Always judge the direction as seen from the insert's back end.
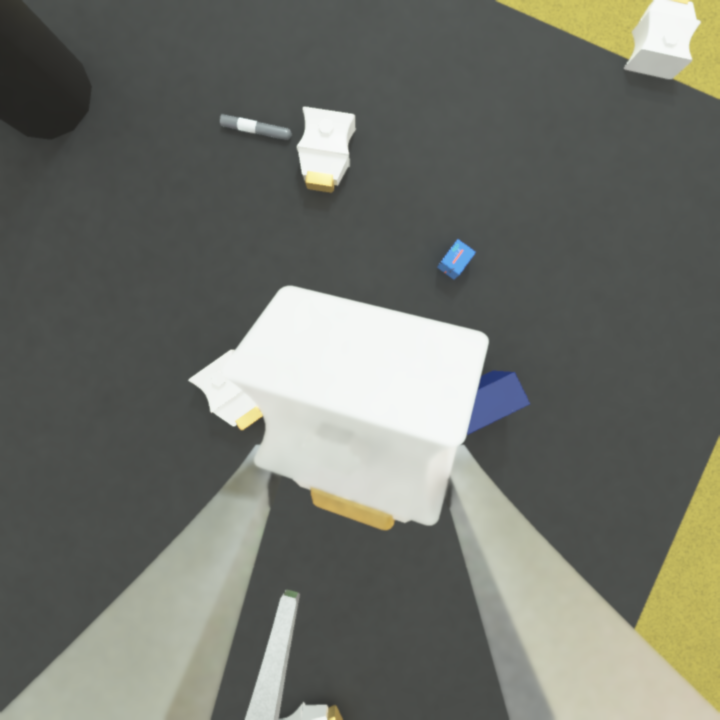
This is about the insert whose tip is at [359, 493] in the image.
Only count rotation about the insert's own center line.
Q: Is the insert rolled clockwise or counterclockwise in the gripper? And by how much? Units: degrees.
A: 19.9 degrees clockwise
